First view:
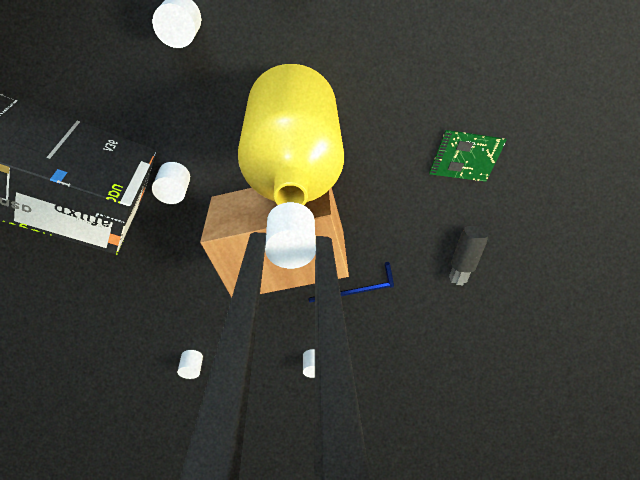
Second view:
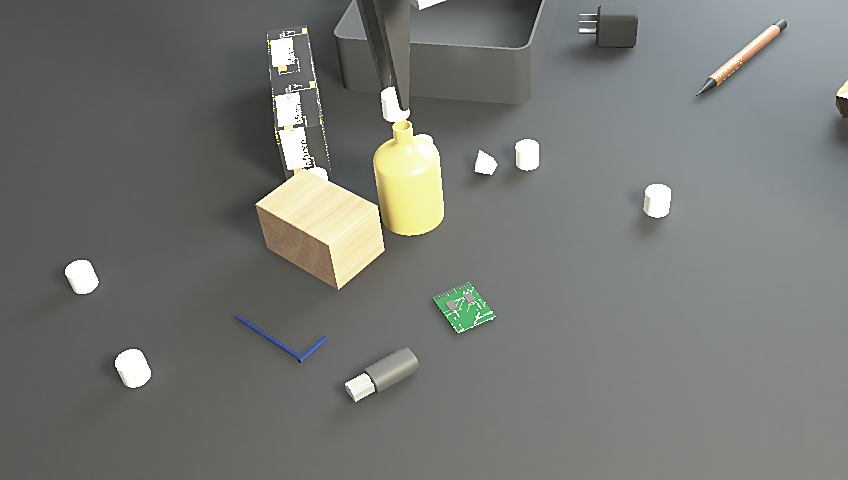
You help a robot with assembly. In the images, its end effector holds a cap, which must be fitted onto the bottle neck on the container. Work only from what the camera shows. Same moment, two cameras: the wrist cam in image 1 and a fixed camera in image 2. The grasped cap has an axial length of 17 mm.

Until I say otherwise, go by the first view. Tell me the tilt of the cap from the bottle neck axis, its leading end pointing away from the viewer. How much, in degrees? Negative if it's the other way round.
1.1
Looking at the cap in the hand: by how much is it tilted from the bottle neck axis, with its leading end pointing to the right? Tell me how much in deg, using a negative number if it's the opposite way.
-0.4
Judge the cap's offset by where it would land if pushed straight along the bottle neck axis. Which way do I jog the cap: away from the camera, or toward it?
toward
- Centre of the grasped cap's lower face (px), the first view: (290, 221)
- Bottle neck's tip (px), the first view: (290, 197)
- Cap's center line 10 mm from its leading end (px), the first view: (290, 237)
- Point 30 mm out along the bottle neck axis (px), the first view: (289, 245)
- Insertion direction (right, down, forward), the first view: [-0.04, -0.66, 0.75]
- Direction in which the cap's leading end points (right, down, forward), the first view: [-0.05, -0.64, 0.76]
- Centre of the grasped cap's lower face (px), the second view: (396, 114)
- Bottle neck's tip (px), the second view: (402, 125)
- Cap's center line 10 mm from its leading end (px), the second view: (395, 102)
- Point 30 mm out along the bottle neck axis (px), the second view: (397, 90)
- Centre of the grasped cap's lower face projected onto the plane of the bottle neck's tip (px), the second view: (398, 127)
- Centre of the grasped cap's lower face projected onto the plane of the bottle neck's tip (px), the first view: (291, 204)
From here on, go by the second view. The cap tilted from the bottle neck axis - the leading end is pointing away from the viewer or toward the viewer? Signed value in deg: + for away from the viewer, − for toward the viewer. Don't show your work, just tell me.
-0.2
